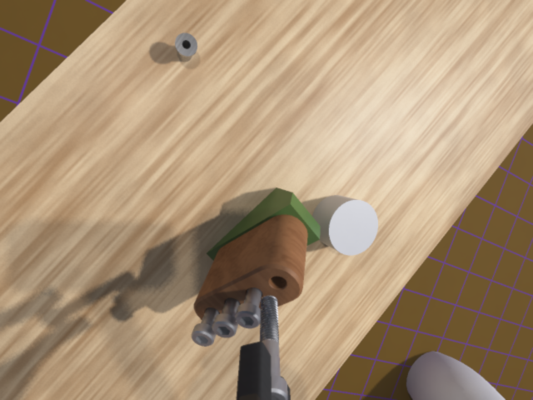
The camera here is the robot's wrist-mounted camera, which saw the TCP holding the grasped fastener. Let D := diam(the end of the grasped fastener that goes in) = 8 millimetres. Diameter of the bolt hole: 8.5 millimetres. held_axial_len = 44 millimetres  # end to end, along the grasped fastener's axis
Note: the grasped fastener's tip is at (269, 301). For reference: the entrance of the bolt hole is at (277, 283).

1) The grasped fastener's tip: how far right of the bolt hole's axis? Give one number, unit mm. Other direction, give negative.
-3

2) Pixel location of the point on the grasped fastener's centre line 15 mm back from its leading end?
(269, 328)

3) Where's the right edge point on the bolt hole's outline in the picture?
(286, 284)

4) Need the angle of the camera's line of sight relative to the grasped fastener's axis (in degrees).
47.8

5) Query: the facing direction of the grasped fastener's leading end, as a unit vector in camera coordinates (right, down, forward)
[0.00, -0.50, 0.87]

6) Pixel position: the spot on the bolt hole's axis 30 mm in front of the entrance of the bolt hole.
(268, 335)

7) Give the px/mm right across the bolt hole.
2.0

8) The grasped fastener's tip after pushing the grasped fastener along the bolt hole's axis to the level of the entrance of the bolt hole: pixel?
(273, 280)
